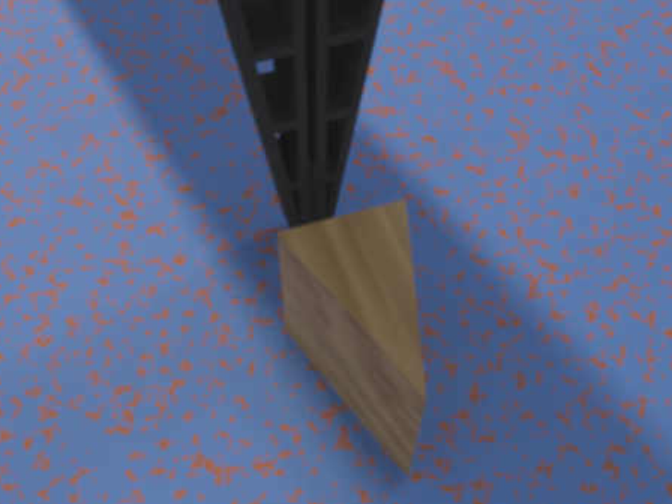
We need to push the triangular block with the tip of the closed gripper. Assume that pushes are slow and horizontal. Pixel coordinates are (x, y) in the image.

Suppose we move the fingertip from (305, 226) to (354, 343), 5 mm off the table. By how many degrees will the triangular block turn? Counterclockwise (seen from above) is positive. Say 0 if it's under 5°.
0
